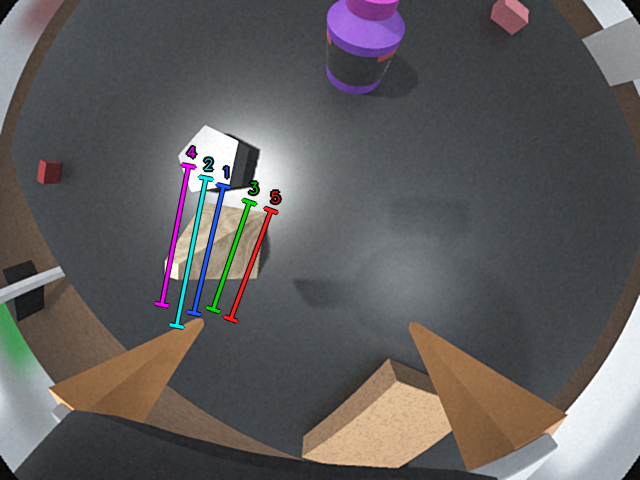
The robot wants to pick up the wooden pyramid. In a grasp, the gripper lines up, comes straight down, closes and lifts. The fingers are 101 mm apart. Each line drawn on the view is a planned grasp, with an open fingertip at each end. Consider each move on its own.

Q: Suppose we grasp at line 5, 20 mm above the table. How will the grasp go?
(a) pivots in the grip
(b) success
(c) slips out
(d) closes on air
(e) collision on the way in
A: c

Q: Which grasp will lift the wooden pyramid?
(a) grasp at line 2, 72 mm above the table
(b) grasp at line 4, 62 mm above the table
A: (a)
